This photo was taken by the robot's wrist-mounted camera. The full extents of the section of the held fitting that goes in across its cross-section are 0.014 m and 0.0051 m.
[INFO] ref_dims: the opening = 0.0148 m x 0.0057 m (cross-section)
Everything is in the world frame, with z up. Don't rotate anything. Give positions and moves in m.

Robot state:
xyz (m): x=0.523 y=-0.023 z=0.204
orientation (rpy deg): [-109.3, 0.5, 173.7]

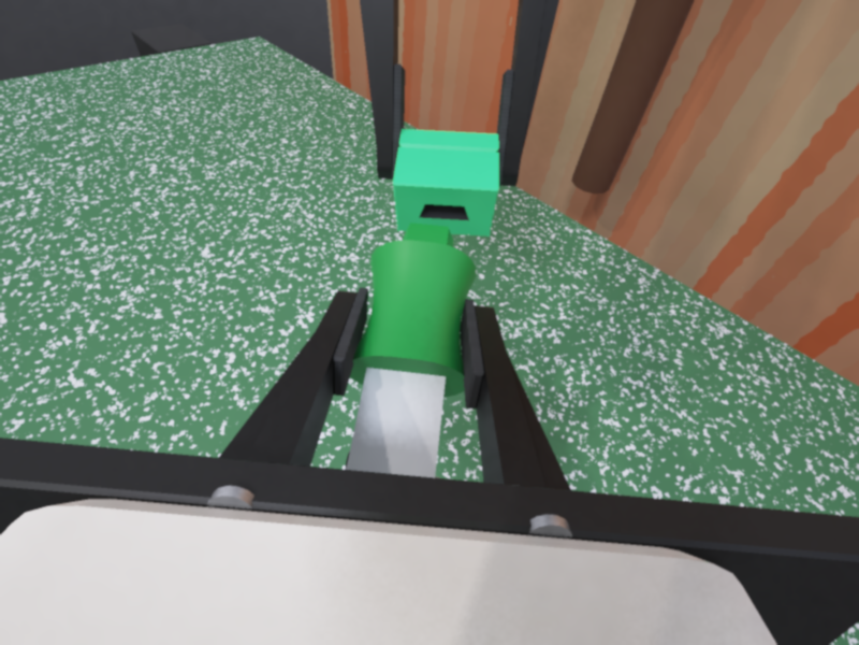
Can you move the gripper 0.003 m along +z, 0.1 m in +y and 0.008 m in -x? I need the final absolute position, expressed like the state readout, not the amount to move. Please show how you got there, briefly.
Now at x=0.523 y=-0.023 z=0.204
Move by x=-0.008 y=0.100 z=0.003
x: 0.523 - 0.008 = 0.515
y: -0.023 + 0.100 = 0.077
z: 0.204 + 0.003 = 0.207
Answer: x=0.515 y=0.077 z=0.207
